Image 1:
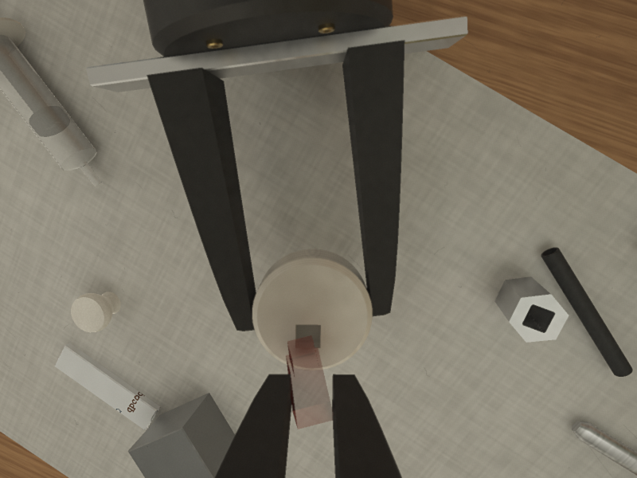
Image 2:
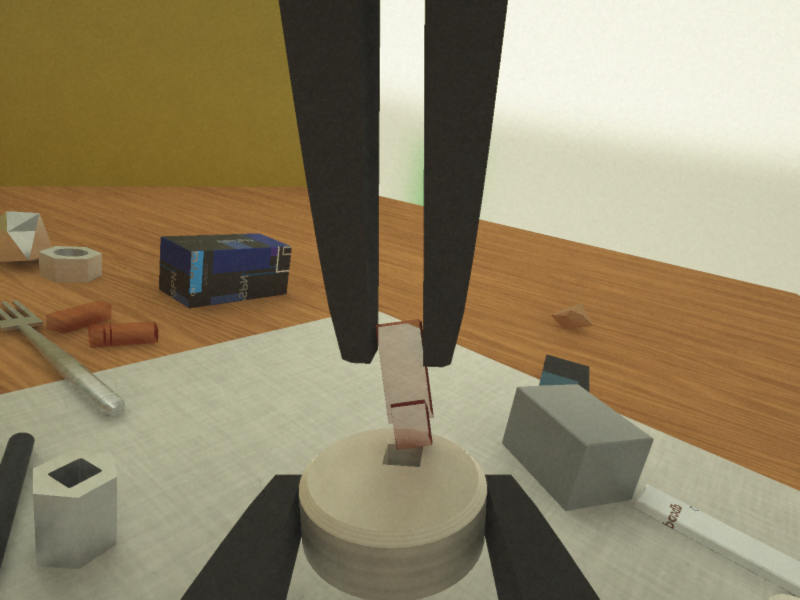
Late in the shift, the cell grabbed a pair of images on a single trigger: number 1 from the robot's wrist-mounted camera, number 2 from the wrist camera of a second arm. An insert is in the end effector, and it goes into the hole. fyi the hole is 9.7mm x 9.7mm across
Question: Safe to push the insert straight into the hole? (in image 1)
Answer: Not yet. Swing the insert's rear end 10° left and 11° closer to the camera, pivoting on its leading end. Turn it 12° clockwise, as seen from its rear end. Shift the insert 2.0 mm right and 3.9 mm closer to the camera. Then slide it straight in.

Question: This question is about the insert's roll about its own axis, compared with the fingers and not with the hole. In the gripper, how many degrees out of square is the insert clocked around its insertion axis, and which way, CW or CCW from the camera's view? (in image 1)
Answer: 11° CCW
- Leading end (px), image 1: (301, 347)
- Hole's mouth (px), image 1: (308, 336)
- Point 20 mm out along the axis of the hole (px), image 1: (306, 363)
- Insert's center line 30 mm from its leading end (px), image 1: (312, 409)
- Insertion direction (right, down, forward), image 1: [0.00, -0.21, 0.98]
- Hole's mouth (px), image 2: (403, 455)
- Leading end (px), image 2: (413, 442)
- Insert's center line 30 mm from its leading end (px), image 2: (399, 331)
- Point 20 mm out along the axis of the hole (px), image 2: (403, 384)
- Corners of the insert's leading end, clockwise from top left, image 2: (395, 439), (428, 434), (431, 445), (397, 450)
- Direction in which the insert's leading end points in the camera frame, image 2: [0.13, 0.99, 0.05]
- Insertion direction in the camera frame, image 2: [0.00, 0.96, 0.27]
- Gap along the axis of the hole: 1.7 mm
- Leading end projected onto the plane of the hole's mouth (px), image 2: (413, 447)
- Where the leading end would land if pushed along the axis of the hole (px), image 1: (302, 345)

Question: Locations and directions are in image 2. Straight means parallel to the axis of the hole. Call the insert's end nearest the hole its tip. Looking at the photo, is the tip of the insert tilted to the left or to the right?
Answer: To the right.

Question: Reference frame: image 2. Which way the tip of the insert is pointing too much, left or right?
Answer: It points too much to the right.
